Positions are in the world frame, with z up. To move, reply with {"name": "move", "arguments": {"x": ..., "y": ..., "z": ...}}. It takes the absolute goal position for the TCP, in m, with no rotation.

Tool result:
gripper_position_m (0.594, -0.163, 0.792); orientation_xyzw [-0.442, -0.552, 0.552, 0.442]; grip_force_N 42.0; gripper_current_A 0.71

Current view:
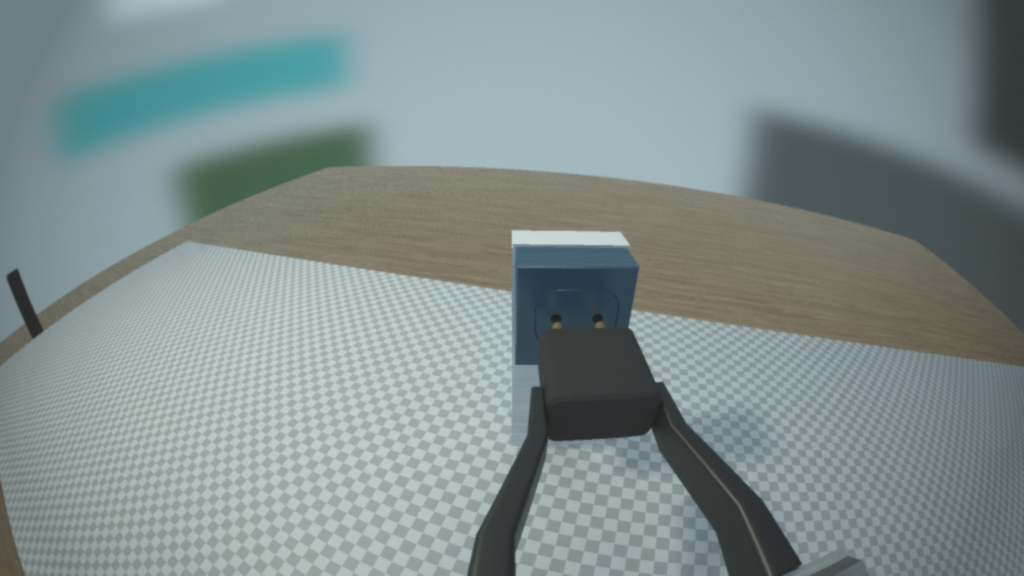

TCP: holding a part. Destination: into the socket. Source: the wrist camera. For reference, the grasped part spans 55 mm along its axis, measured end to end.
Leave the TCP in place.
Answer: {"name": "move", "arguments": {"x": 0.594, "y": -0.163, "z": 0.792}}

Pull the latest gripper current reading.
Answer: 0.71 A
